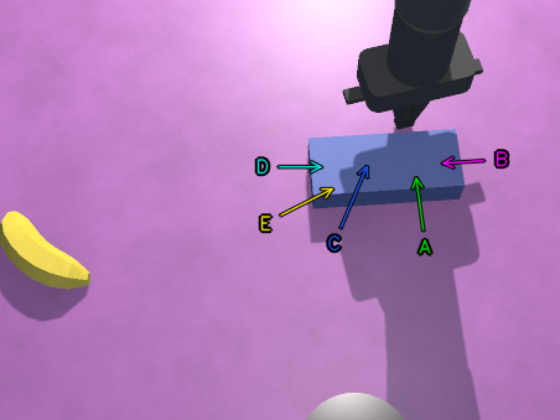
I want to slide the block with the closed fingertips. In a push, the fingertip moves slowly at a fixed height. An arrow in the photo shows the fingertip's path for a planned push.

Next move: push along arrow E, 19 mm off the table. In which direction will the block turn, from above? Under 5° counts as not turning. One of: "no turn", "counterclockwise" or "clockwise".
no turn
